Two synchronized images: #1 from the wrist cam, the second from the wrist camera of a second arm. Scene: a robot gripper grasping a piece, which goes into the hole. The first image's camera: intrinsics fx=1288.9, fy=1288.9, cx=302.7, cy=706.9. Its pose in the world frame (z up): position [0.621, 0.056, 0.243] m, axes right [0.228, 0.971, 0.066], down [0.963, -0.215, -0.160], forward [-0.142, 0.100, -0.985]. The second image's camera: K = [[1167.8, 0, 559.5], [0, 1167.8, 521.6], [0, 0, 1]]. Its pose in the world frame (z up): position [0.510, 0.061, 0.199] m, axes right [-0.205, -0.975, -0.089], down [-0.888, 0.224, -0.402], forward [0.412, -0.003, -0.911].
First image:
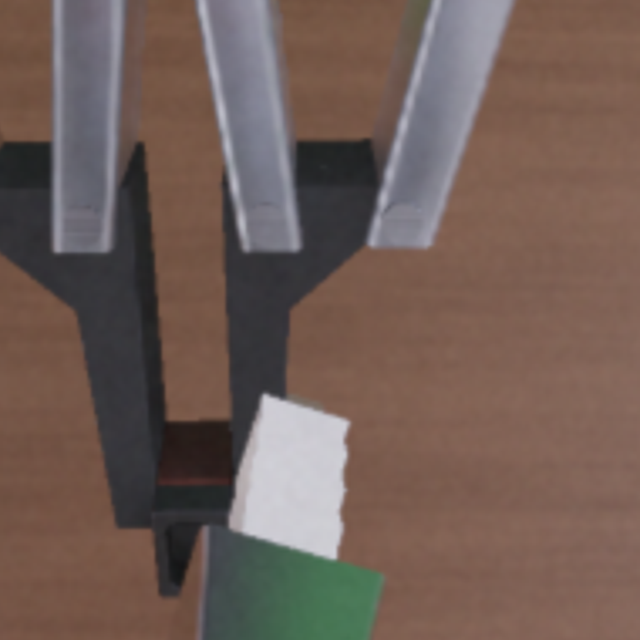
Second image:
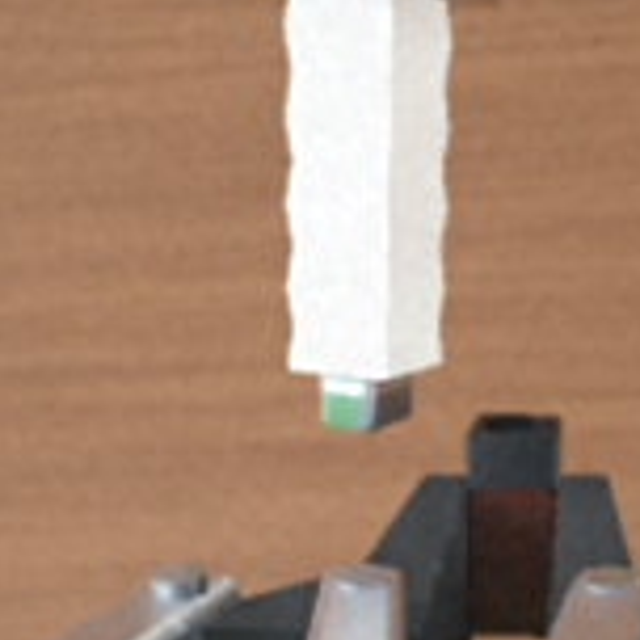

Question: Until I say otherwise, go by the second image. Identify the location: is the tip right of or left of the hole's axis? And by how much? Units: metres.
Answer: left, 0.0153 m
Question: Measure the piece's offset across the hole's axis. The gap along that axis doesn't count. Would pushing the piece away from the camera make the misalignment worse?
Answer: No
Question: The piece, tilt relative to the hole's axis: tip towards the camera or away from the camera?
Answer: away
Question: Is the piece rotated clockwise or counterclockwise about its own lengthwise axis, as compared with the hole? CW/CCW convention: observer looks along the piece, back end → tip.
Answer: clockwise
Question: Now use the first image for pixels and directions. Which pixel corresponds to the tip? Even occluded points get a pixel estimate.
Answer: [293, 430]
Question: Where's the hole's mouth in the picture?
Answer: [194, 557]
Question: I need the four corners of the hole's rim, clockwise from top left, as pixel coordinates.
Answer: [164, 524], [218, 523], [222, 588], [170, 589]
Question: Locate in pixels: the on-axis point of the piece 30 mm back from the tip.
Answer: [274, 579]
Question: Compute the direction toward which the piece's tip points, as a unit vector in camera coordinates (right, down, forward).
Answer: [0.06, -0.65, 0.76]
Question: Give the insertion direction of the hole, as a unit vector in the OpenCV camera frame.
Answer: [0.00, -0.67, 0.74]
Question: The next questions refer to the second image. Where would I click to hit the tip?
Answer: [367, 420]
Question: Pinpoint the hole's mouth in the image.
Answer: [515, 422]
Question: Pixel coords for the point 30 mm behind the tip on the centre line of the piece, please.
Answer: [371, 88]
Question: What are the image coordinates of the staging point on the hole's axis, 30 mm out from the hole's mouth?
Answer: [513, 145]
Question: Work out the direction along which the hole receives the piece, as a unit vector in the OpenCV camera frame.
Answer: [0.00, 0.97, 0.26]
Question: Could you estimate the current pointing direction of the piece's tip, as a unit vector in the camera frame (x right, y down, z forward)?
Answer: [-0.06, 0.96, 0.29]
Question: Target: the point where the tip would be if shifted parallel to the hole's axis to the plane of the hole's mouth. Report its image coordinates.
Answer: [369, 458]
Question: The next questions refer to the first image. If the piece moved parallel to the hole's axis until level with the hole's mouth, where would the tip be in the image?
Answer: [293, 414]
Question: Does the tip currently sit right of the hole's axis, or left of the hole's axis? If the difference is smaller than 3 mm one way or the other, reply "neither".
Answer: right
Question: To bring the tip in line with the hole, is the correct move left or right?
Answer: left
